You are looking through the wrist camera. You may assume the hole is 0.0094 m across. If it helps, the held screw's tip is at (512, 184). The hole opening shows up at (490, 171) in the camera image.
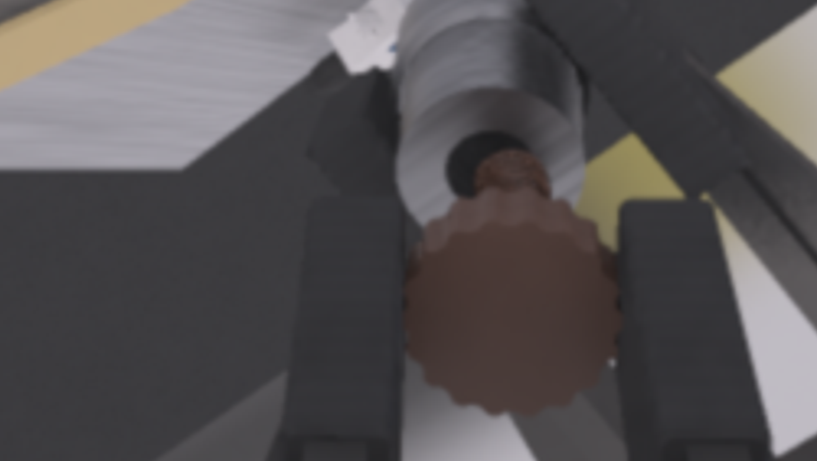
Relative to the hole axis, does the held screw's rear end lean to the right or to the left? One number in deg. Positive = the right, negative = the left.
-1
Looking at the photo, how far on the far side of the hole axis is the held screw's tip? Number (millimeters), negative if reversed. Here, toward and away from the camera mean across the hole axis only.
+1
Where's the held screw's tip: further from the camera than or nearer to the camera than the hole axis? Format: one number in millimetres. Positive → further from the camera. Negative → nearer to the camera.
+1
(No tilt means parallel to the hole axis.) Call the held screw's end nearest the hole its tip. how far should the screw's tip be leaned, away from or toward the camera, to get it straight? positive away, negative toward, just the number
-5°
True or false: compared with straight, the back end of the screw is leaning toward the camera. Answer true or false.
true
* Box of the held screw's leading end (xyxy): [474, 149, 550, 218]
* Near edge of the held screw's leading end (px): (512, 149)
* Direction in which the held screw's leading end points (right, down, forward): [0.07, -0.33, 0.94]
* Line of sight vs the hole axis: 29 deg
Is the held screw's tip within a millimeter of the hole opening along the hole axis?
Yes
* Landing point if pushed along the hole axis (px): (512, 181)
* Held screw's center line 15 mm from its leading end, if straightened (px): (515, 264)
